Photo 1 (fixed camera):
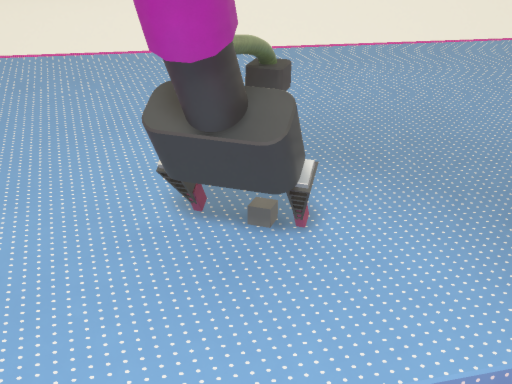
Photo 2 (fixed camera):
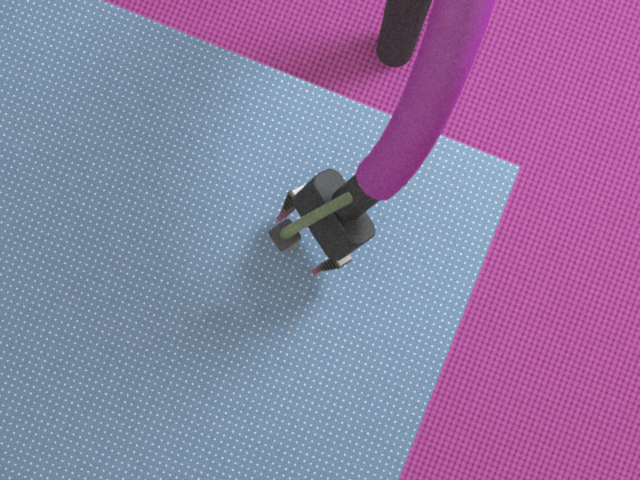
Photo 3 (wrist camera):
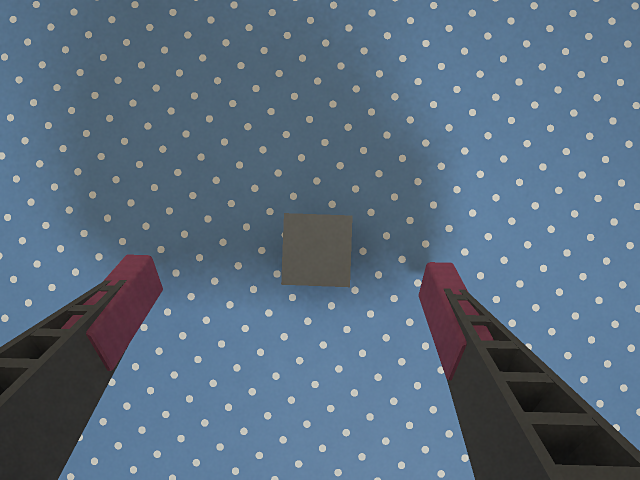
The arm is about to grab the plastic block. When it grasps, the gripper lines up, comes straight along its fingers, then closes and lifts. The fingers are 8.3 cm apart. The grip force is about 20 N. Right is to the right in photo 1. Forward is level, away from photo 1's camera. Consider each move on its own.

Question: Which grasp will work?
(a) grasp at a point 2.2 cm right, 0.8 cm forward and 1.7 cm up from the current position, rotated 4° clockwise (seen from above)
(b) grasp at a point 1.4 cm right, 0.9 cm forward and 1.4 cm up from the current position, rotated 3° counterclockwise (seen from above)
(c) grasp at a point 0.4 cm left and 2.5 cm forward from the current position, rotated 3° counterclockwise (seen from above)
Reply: (c)

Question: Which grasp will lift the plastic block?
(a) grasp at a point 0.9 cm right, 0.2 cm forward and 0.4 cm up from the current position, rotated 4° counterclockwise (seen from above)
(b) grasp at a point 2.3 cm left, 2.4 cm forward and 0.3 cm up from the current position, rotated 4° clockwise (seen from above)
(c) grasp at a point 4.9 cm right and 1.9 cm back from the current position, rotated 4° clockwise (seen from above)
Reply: (a)

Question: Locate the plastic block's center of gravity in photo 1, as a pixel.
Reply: [262, 212]

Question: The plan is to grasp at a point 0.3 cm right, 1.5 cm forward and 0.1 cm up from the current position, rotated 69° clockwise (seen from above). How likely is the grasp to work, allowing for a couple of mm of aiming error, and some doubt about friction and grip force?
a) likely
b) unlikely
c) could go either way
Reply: c

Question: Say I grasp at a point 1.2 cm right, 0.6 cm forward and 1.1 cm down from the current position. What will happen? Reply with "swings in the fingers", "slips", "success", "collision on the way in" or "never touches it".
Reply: collision on the way in

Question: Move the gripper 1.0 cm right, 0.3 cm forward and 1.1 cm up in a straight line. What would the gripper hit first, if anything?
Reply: Nothing
